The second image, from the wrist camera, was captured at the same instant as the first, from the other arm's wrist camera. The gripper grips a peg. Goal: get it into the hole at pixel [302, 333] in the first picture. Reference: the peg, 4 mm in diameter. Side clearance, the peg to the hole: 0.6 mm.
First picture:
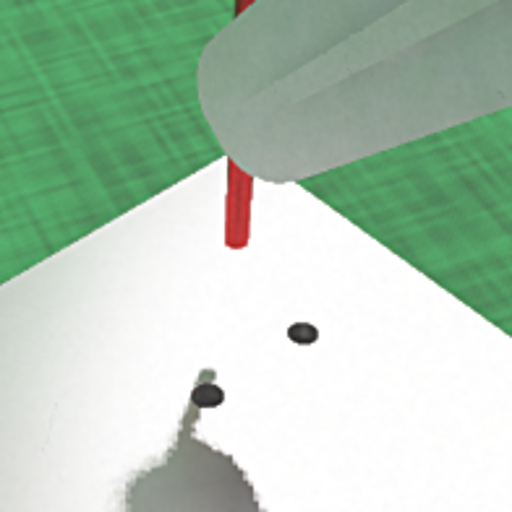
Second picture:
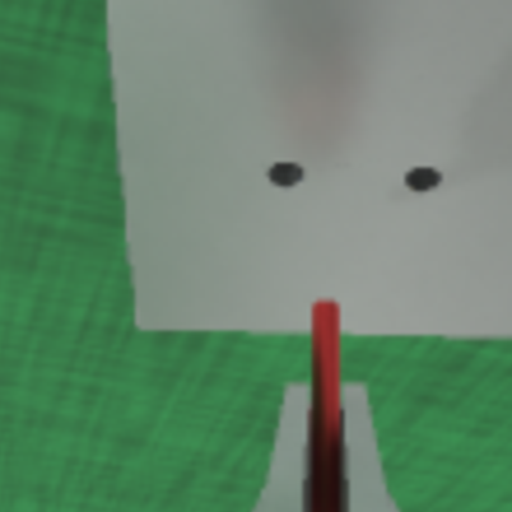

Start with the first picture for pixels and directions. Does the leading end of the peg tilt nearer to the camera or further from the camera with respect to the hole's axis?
Nearer
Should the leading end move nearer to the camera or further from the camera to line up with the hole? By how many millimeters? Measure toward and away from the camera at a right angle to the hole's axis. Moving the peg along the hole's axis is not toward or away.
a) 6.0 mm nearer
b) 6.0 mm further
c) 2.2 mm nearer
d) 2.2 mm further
c
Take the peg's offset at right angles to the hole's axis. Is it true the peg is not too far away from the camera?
No
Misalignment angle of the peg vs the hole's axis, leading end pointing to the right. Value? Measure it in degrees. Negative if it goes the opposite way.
1
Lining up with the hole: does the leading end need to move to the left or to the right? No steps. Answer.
Right
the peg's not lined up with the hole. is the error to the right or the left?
to the left
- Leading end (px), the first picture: (236, 241)
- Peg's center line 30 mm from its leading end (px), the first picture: (246, 63)
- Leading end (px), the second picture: (325, 306)
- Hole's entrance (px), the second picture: (285, 174)
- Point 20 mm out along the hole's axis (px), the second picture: (285, 285)
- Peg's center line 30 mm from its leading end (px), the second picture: (325, 499)
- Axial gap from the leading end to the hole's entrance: 16.0 mm
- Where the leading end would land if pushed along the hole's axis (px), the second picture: (323, 221)
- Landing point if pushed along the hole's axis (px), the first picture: (230, 316)
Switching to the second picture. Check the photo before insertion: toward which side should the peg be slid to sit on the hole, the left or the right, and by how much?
The left, 5.5 mm
